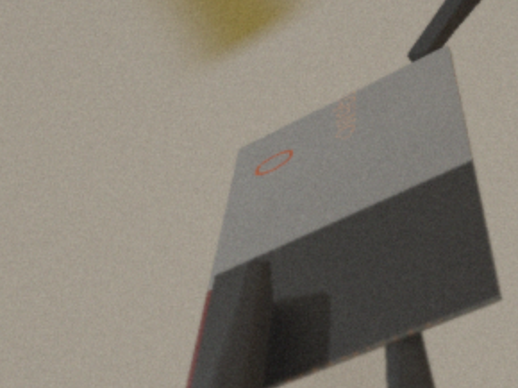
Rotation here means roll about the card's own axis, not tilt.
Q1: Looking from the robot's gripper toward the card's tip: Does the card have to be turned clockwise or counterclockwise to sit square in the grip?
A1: Clockwise
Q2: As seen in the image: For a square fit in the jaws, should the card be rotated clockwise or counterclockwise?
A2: Clockwise
